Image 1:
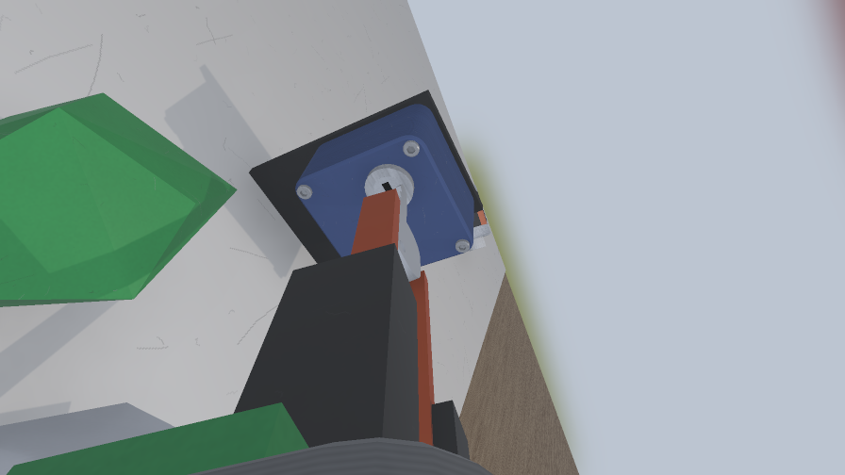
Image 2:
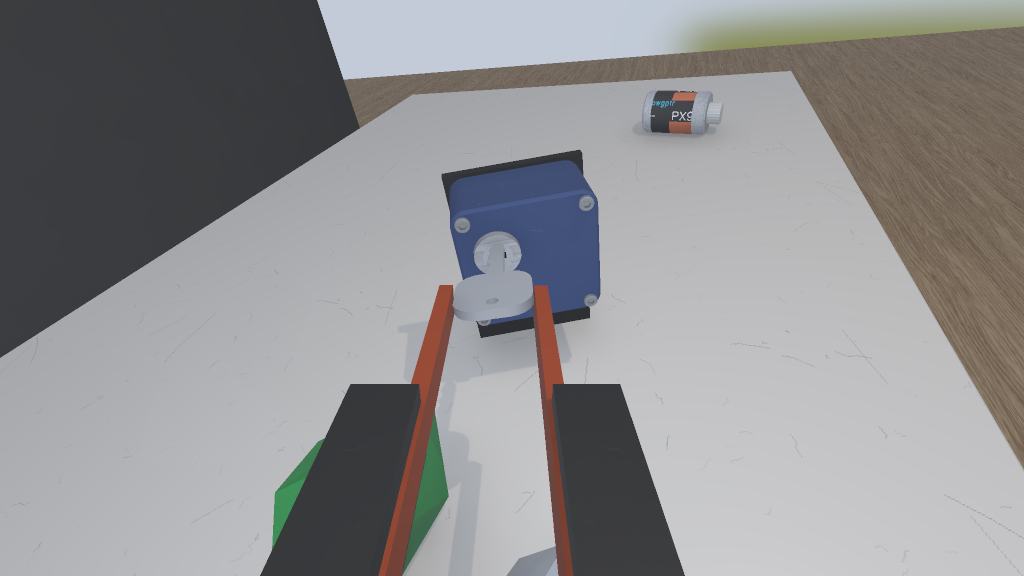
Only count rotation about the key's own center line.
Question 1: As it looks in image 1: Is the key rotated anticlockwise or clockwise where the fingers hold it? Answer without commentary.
Anticlockwise
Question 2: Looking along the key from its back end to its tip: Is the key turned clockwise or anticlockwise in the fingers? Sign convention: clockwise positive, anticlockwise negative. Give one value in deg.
-9
